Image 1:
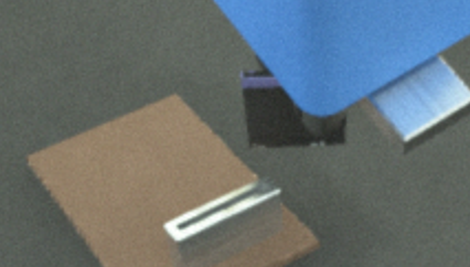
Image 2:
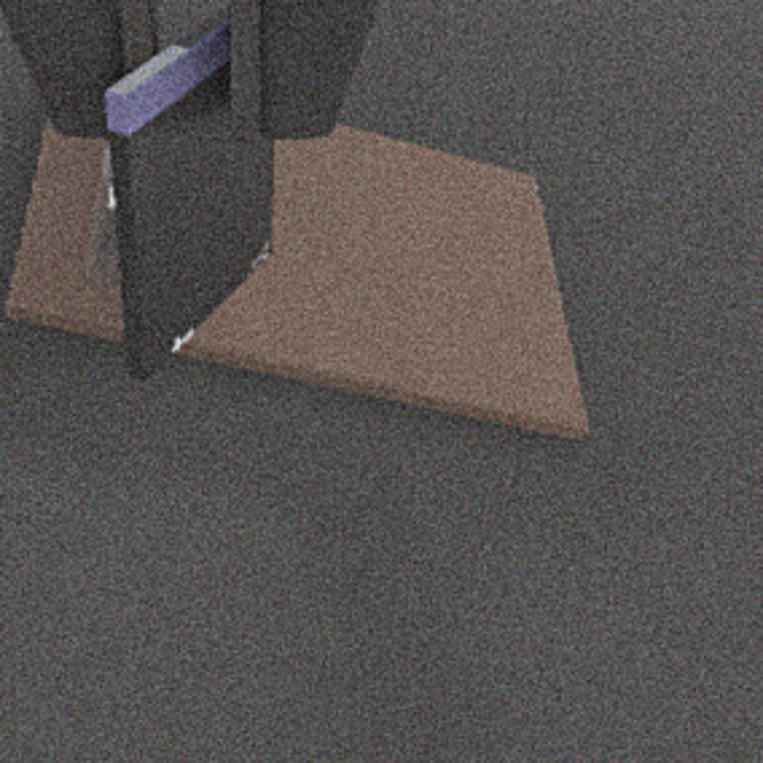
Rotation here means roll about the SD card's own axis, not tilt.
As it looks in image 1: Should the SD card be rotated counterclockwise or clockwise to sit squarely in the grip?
Counterclockwise

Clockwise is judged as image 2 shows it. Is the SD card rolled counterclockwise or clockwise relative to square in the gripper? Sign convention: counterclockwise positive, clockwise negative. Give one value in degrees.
-32
